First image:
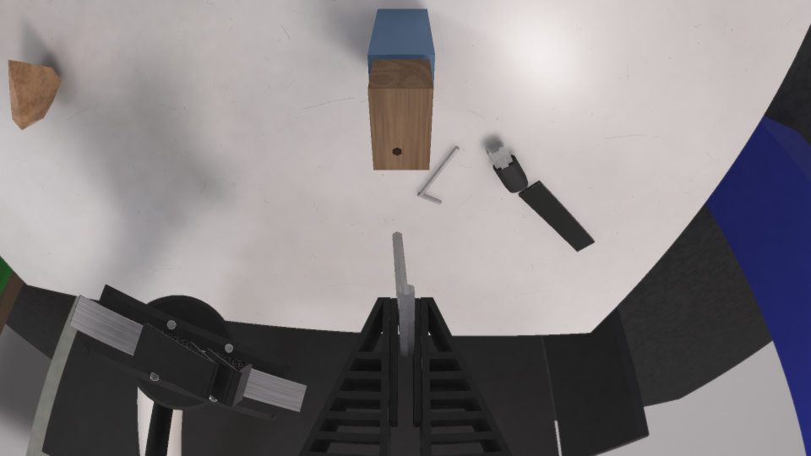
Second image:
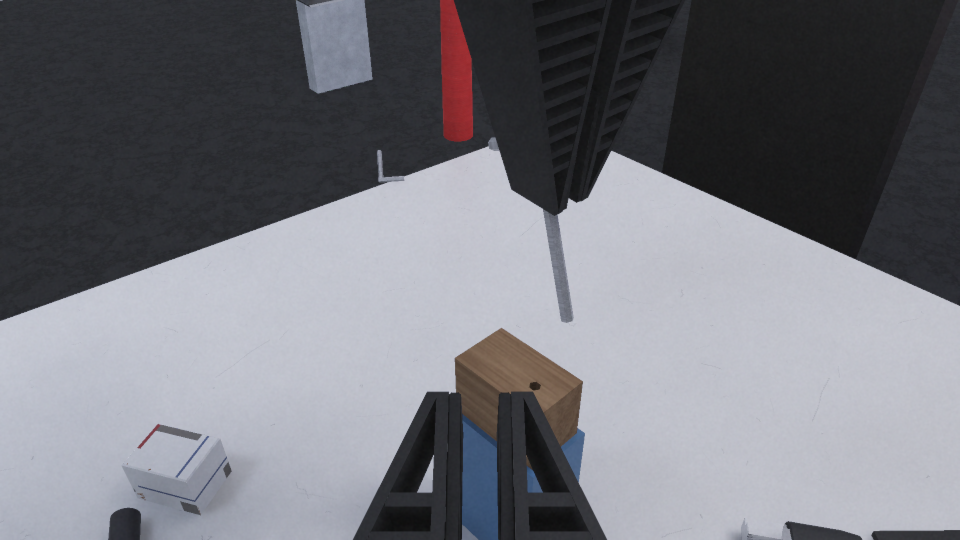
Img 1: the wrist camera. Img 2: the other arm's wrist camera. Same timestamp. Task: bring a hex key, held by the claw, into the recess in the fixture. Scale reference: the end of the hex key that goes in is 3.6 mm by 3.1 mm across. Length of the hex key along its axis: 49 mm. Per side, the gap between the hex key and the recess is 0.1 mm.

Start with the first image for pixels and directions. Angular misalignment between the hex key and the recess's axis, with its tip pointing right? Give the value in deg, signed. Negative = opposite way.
-3.1

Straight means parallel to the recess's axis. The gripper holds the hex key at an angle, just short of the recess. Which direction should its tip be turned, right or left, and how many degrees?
Right, 3.1 degrees

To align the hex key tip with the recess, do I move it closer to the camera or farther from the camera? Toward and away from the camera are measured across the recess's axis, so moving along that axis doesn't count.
closer

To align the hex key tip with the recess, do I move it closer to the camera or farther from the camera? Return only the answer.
closer

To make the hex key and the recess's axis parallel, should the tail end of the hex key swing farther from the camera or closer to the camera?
farther

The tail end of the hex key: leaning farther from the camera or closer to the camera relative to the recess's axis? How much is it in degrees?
19.4° closer
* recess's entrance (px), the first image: (397, 151)
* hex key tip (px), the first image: (397, 235)
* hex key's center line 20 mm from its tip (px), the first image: (400, 273)
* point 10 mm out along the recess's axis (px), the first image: (396, 169)
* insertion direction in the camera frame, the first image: [0.00, -0.76, 0.65]
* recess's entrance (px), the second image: (534, 386)
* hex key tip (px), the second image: (567, 320)
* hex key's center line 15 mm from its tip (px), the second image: (559, 267)
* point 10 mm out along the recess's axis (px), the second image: (536, 361)
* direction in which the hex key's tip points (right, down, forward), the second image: [0.19, 0.93, 0.32]
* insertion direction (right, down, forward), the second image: [0.00, 0.81, 0.58]
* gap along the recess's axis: 31.3 mm
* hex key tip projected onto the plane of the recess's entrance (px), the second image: (559, 402)
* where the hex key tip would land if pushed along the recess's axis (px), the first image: (398, 171)

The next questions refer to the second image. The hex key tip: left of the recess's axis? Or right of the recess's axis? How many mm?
7.7 mm right

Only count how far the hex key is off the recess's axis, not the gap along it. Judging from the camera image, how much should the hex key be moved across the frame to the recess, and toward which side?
7.7 mm toward the left
